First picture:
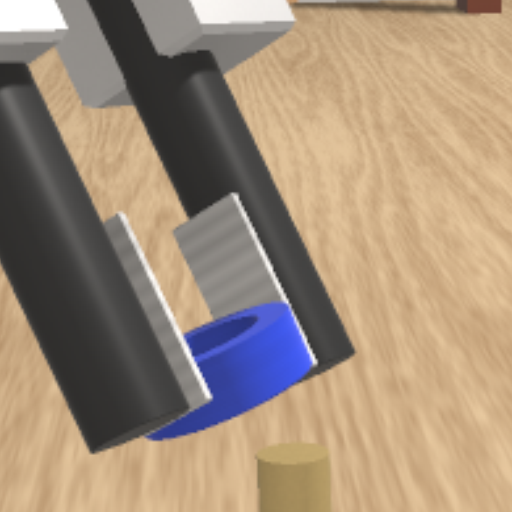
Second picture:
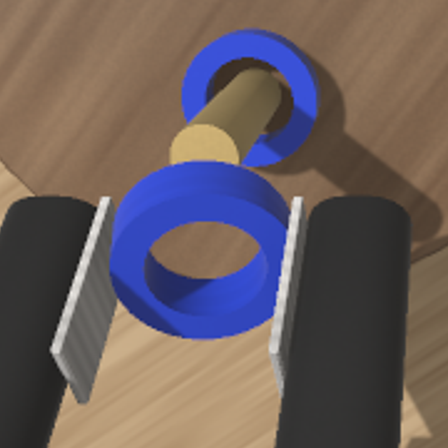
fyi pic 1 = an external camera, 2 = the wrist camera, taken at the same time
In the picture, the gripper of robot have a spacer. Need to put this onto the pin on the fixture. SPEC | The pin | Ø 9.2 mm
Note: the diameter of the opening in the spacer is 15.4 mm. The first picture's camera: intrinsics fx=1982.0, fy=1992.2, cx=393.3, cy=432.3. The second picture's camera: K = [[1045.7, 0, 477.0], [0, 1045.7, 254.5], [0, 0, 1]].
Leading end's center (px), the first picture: (228, 399)
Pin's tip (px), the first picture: (293, 453)
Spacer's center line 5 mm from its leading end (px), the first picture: (212, 363)
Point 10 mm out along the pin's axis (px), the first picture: (290, 375)
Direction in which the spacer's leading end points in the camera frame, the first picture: [0.38, 0.89, 0.25]
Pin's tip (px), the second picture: (204, 157)
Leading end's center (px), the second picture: (205, 233)
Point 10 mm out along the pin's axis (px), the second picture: (189, 175)
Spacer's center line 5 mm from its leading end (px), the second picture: (206, 256)
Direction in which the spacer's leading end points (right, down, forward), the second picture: [-0.22, -0.60, 0.77]
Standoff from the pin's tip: 6.1 mm
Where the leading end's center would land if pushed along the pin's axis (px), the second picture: (213, 220)
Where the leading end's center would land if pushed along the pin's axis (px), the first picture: (230, 445)
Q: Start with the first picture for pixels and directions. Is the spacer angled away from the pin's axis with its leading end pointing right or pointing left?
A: Right
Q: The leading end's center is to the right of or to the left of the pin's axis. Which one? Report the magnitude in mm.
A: Left, 7.9 mm
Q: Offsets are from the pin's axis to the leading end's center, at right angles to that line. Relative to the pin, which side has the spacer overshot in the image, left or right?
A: Left
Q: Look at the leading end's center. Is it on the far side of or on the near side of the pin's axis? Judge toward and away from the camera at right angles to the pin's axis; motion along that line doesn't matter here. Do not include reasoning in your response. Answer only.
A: Far side
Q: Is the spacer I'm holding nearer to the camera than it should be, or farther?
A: It's farther than it should be.
